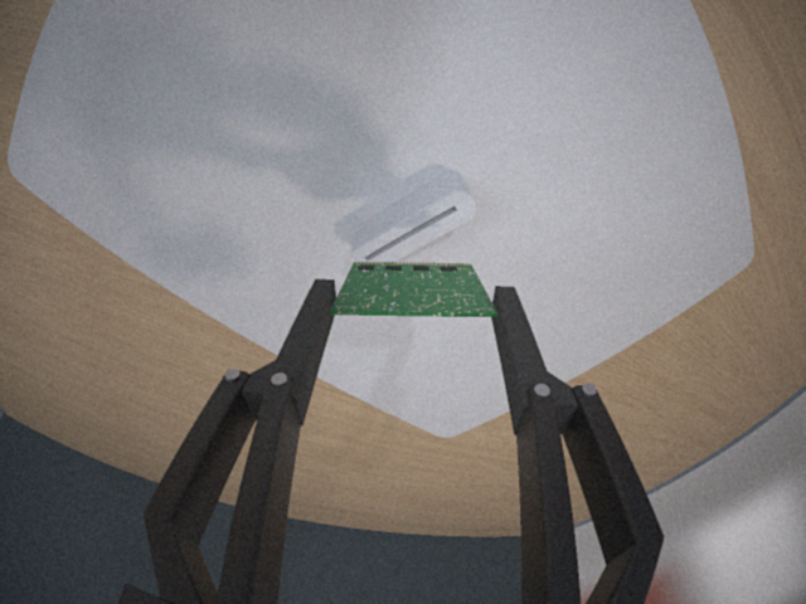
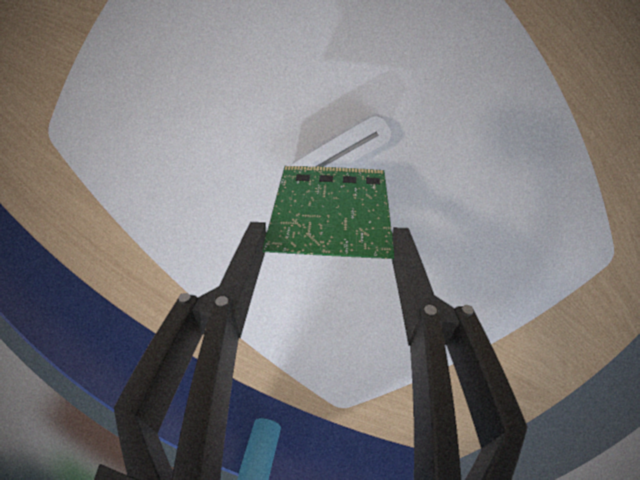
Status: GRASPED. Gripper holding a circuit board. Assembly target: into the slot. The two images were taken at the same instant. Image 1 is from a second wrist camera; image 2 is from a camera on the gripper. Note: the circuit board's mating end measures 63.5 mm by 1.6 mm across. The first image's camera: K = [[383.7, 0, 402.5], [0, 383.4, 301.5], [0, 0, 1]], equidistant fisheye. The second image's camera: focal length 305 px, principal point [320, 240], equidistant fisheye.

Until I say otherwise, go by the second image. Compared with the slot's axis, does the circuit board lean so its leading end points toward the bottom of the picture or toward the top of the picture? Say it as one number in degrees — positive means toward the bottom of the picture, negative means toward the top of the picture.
-22
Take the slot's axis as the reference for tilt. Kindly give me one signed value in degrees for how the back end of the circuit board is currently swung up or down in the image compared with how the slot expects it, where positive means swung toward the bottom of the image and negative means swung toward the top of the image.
+22°
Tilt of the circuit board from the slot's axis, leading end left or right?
Left
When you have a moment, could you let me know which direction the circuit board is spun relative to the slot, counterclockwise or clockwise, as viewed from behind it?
Clockwise
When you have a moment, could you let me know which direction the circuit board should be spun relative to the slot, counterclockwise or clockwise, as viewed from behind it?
Counterclockwise
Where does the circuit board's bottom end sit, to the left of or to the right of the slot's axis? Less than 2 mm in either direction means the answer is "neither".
neither
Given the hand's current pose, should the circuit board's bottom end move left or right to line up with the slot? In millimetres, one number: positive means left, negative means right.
-0.3
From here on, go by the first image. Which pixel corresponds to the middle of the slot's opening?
[409, 234]
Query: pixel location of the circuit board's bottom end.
[412, 263]
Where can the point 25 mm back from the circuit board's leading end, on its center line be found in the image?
[413, 277]
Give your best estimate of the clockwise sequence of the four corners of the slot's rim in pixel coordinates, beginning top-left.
[363, 257], [454, 205], [457, 210], [367, 261]
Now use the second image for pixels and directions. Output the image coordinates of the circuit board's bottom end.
[334, 168]
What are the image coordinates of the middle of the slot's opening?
[338, 155]
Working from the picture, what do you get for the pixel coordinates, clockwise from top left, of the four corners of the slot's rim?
[300, 175], [376, 131], [379, 135], [302, 179]
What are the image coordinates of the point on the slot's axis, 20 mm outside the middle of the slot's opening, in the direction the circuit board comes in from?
[336, 161]
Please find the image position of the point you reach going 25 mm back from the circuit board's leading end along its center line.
[332, 193]
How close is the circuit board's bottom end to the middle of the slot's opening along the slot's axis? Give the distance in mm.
30.8 mm
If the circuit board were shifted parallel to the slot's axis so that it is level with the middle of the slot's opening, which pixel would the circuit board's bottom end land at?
[338, 157]
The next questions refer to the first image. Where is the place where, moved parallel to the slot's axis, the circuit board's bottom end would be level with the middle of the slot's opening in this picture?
[409, 232]
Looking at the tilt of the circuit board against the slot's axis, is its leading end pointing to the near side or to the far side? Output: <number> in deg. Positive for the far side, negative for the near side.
22
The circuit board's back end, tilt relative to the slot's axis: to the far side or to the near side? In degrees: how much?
22° to the near side
